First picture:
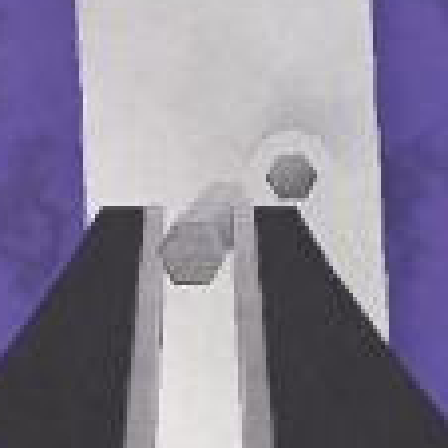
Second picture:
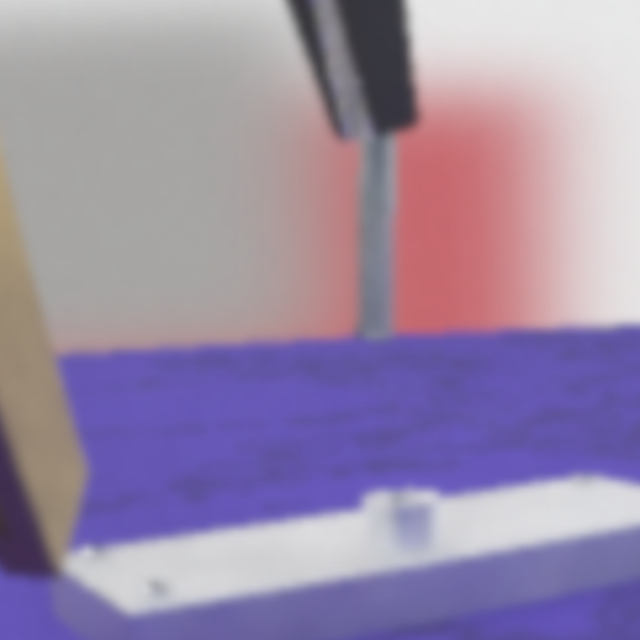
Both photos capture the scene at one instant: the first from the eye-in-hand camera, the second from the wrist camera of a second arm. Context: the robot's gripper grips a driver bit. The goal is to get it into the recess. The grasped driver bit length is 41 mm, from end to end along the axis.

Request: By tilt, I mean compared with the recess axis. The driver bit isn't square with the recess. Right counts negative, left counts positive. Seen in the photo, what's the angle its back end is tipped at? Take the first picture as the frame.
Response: 3°
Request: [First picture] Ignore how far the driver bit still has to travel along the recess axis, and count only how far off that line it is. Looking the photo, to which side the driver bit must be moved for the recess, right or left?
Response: Right
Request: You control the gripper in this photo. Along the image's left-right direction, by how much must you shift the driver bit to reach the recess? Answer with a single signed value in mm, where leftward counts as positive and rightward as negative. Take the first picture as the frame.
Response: -7.6 mm
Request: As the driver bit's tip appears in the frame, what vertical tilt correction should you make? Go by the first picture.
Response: Tip tilted up
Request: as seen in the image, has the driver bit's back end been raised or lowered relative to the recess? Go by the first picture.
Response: it's been raised.
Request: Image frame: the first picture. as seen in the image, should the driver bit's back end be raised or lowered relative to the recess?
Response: it should be lowered.
